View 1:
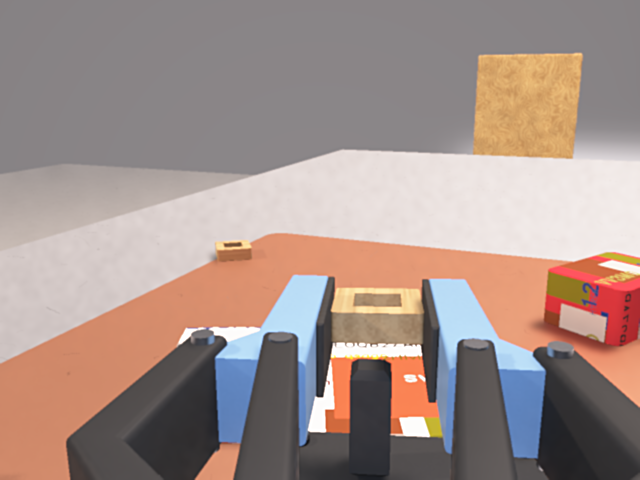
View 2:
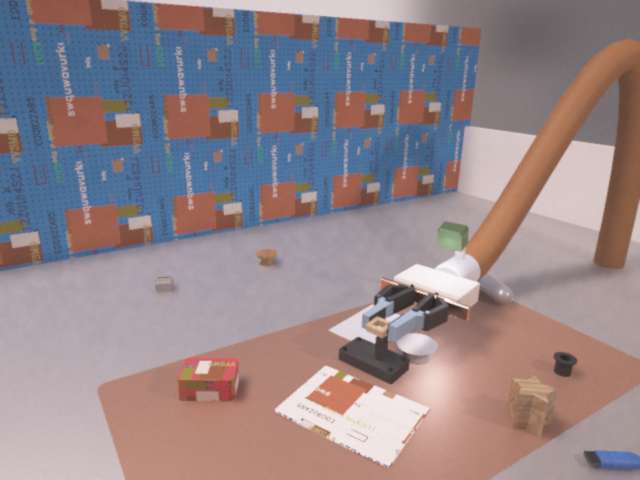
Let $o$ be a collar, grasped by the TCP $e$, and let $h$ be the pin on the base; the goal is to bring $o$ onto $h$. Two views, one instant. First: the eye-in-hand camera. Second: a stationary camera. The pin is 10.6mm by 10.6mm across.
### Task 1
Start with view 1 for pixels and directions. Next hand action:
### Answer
Tilt the collar's back end 3° towards the camera, pivoting on its bottom. Shift the collar 0.0014 m left and 0.0042 m towards the camera. Then push it straight on.

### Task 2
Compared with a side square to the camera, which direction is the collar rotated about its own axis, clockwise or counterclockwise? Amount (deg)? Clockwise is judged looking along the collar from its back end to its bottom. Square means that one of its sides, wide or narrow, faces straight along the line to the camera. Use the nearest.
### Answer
0°
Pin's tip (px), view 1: x=371, y=364
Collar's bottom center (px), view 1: x=377, y=329
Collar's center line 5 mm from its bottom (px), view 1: x=377, y=310
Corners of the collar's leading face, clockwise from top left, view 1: x=337, y=315, x=418, y=316, x=423, y=345, x=330, y=343
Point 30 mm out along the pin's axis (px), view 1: x=373, y=252
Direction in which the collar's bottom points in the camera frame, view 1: [0.01, 0.98, 0.19]
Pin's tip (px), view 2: x=382, y=335
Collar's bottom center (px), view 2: x=379, y=330
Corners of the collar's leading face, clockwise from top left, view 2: x=365, y=331, x=376, y=322, x=393, y=329, x=382, y=338
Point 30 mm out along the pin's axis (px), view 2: x=383, y=311
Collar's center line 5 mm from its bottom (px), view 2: x=379, y=326
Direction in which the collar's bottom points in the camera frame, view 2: [0.01, 0.92, 0.39]
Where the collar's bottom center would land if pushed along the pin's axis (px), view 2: x=379, y=336
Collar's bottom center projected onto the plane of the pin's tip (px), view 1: x=376, y=357

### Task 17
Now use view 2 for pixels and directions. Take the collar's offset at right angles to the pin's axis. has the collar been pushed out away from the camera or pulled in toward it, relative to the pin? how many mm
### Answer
pulled in toward the camera, 2.9 mm

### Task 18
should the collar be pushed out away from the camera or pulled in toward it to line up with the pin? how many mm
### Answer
pushed out away from the camera, 2.9 mm
